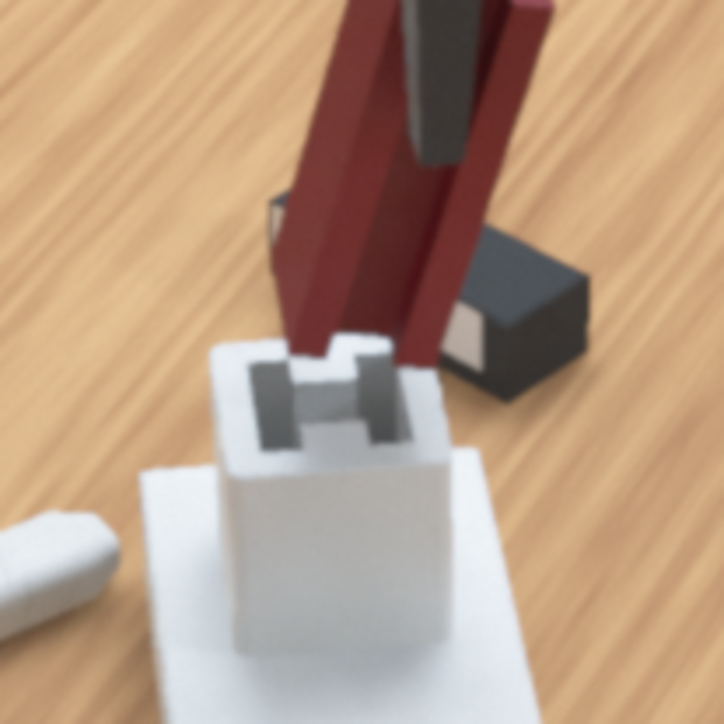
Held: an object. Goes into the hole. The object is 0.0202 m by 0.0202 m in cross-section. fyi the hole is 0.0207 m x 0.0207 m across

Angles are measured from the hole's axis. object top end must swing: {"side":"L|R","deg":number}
{"side":"L","deg":14.4}

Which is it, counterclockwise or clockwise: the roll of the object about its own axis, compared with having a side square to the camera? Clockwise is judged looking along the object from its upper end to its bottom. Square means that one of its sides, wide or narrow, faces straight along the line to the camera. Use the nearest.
Counterclockwise

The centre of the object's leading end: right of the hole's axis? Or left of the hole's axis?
Right

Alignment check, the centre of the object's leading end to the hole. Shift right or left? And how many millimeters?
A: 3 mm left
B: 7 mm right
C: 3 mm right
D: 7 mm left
A

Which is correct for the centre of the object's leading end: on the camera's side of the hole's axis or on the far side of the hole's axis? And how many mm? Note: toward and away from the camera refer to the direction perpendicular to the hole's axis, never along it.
4 mm to the far side

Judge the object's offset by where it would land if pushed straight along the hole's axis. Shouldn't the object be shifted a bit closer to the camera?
Yes

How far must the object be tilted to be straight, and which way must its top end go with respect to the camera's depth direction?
5.7 degrees, top end away from the camera

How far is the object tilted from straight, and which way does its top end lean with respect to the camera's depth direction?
5.7 degrees, top end toward the camera

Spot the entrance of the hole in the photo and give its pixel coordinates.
(329, 401)

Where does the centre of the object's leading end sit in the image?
(350, 312)

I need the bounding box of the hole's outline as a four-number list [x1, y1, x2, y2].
[247, 352, 412, 451]

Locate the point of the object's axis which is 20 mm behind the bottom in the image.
(386, 201)

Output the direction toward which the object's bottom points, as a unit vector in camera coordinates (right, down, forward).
[-0.17, 0.79, 0.59]

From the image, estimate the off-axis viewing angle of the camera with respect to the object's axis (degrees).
50.3

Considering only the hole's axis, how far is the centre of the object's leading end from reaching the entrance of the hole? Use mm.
12 mm

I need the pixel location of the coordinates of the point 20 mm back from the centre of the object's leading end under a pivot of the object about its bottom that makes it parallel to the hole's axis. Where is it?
(348, 189)

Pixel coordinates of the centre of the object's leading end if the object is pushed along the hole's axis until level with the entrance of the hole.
(352, 382)
